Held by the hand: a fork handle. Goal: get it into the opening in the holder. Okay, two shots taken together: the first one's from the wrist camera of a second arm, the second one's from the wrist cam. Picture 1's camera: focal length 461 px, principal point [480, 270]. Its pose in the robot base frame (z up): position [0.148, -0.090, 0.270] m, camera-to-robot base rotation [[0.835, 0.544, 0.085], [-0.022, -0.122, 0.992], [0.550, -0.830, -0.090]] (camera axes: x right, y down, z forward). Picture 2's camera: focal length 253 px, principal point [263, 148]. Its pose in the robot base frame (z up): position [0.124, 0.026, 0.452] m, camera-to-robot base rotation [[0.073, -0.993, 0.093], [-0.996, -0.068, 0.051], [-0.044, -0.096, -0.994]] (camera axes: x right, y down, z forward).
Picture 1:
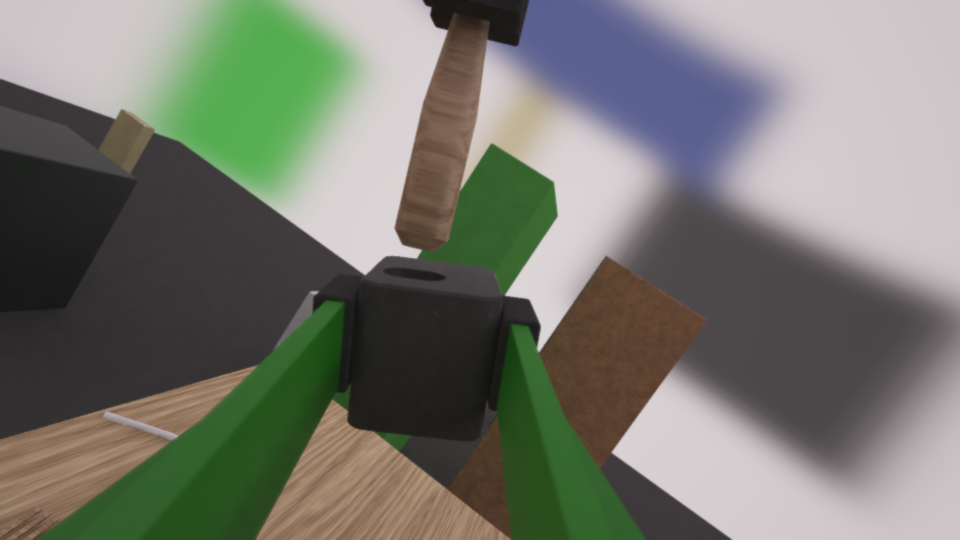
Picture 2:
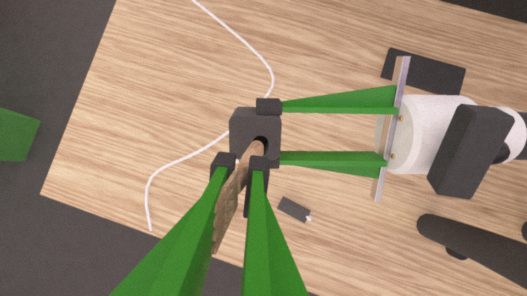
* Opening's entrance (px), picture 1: [414, 274]
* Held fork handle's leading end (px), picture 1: [417, 248]
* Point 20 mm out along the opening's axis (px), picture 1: [423, 202]
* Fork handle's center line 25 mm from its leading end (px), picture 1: [438, 161]
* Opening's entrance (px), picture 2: [260, 146]
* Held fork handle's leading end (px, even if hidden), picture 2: [257, 149]
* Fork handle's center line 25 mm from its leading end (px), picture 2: [252, 157]
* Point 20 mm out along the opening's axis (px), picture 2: [260, 155]
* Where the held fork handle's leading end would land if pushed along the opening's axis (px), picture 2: [257, 146]
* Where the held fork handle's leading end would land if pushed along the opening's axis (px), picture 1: [415, 272]
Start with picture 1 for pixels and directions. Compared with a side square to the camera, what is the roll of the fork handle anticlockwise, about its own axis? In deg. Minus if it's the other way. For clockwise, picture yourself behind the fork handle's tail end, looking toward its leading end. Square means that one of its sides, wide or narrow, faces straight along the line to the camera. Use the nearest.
-4
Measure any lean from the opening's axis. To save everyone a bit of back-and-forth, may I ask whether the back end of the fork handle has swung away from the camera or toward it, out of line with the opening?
Away
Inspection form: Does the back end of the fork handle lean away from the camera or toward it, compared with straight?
The back end leans 6° away from the camera.
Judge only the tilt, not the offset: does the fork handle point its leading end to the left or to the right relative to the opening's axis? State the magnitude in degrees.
6° left
